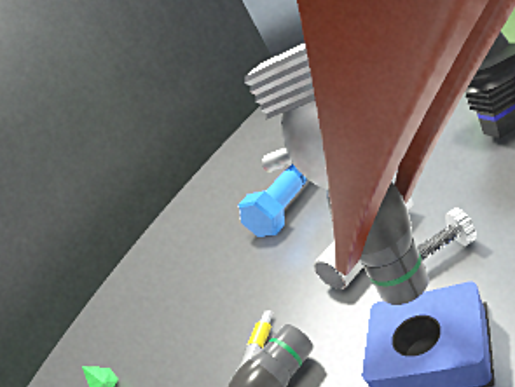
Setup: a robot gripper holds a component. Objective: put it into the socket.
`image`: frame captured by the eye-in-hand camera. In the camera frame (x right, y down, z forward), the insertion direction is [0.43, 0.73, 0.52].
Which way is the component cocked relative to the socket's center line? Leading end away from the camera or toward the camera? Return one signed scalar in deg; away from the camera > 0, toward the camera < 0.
-3
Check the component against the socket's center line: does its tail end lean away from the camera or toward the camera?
Away
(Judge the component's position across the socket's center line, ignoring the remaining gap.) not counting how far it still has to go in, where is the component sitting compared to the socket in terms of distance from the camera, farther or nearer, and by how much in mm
nearer, 2.0 mm
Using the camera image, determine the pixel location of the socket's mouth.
[416, 335]
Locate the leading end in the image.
[404, 286]
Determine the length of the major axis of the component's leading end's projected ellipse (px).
51
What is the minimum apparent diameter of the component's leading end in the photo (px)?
32
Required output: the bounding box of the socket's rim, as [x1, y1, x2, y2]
[393, 316, 439, 355]
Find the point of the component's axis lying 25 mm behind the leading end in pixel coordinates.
[375, 227]
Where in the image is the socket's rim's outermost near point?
[424, 351]
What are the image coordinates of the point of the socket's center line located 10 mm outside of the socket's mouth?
[407, 318]
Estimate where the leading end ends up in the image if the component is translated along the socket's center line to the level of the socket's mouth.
[427, 333]
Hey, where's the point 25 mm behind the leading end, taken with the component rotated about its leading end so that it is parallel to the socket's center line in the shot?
[376, 230]
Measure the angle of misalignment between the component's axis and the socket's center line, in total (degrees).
3
